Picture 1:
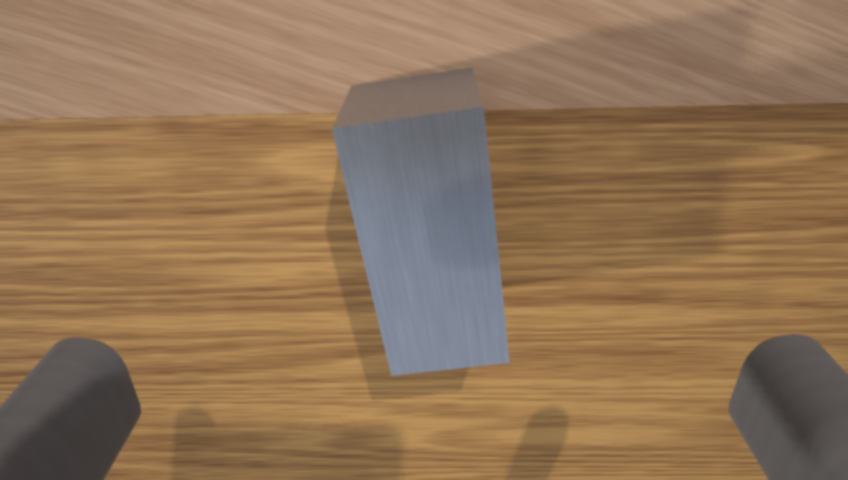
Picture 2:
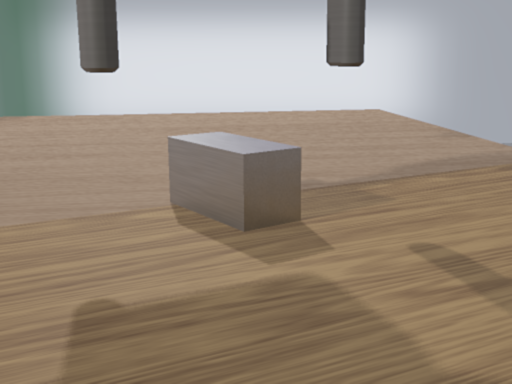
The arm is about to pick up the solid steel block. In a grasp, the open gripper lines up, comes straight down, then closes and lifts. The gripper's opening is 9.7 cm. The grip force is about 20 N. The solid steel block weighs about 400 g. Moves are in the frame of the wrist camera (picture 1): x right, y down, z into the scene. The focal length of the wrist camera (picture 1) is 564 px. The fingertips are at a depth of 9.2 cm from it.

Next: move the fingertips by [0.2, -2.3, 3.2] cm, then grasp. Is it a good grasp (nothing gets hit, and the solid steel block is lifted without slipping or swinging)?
Yes

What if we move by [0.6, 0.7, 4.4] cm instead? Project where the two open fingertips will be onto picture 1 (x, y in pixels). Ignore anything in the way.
[255, 362] and [655, 361]

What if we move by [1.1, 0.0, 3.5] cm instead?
[264, 340] and [695, 338]
